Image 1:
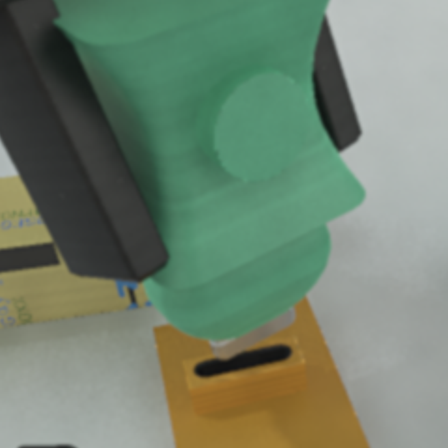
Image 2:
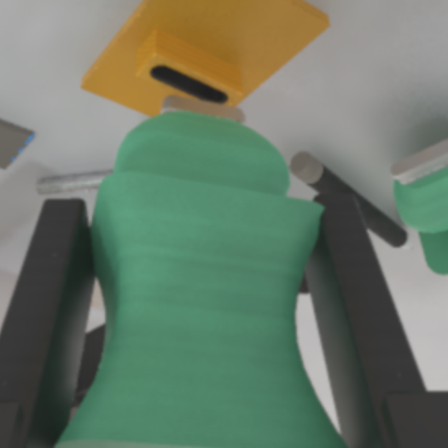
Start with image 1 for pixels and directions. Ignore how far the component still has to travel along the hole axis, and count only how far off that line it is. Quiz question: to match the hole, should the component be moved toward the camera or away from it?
Toward it

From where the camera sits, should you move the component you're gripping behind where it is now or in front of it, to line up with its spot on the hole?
In front

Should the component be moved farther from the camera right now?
No

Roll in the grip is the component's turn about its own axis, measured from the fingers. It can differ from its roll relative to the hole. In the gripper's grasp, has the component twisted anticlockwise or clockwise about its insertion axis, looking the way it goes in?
Clockwise

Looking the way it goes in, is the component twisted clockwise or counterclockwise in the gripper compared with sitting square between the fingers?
It's twisted clockwise in the gripper.

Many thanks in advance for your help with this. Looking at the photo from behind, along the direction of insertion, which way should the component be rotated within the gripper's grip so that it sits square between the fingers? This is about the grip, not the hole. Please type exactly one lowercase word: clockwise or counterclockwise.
counterclockwise

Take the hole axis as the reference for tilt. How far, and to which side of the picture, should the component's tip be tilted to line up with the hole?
3° to the left

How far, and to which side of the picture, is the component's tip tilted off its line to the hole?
3° to the right

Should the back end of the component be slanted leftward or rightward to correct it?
It should be slanted rightward.

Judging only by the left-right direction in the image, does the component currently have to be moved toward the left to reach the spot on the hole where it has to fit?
Yes

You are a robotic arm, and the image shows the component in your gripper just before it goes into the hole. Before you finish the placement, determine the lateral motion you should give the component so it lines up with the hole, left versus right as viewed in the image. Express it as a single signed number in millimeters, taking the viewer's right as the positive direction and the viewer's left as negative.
-4 mm

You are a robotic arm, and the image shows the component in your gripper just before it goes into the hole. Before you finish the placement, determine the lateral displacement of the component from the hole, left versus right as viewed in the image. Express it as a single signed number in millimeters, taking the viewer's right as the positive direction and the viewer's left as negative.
+4 mm

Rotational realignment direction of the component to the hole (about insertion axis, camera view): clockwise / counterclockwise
clockwise
